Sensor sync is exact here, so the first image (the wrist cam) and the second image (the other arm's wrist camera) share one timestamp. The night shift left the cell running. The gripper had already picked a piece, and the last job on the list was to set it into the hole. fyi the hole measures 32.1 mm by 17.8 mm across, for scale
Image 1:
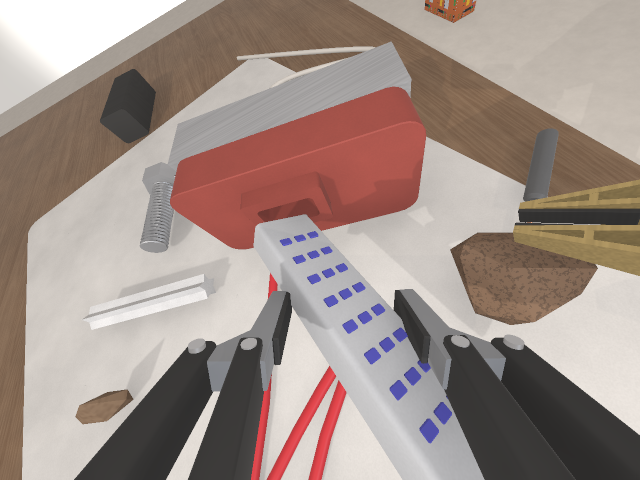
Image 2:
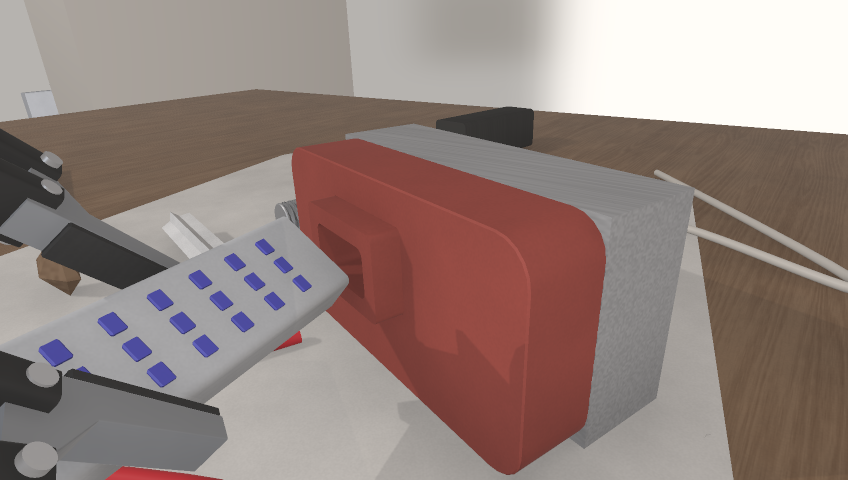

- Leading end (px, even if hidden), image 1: [280, 230]
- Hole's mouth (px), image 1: [289, 213]
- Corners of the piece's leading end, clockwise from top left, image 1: [255, 224], [306, 214], [301, 235], [253, 247]
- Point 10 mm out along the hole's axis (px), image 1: [290, 228]
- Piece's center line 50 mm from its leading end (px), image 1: [335, 300]
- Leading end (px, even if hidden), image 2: [307, 262]
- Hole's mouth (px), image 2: [339, 259]
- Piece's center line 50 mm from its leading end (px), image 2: [183, 336]
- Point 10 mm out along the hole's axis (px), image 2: [311, 267]
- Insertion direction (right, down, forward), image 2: [0.81, -0.25, 0.52]
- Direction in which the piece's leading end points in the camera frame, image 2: [0.42, -0.35, 0.84]
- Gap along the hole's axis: 9 mm
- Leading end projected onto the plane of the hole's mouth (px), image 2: [332, 254]
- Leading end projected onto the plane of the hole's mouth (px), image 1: [280, 216]
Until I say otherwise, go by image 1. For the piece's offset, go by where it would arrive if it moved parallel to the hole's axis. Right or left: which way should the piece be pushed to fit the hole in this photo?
It should be pushed to the right.
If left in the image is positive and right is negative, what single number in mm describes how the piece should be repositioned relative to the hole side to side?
-5 mm
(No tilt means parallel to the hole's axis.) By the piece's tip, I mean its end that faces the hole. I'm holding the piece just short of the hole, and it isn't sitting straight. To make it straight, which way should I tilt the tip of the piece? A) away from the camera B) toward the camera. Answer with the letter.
B
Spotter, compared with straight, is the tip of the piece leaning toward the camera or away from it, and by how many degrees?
Away from the camera, 13°
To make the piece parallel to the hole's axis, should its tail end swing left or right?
Left
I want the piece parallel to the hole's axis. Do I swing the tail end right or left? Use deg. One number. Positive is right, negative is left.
-27
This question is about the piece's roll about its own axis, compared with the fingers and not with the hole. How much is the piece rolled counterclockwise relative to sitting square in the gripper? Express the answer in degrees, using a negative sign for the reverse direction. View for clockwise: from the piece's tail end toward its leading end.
-19
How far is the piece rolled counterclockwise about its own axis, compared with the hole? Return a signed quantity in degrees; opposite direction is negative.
-37
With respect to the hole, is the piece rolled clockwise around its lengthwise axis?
Yes
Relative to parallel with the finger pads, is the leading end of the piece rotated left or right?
Left
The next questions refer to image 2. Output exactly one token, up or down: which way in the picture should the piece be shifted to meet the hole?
down
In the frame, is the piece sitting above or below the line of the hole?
Above
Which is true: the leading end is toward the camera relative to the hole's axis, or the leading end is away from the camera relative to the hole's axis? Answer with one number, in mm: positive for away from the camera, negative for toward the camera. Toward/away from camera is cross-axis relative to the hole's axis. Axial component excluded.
+5
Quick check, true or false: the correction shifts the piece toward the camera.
True
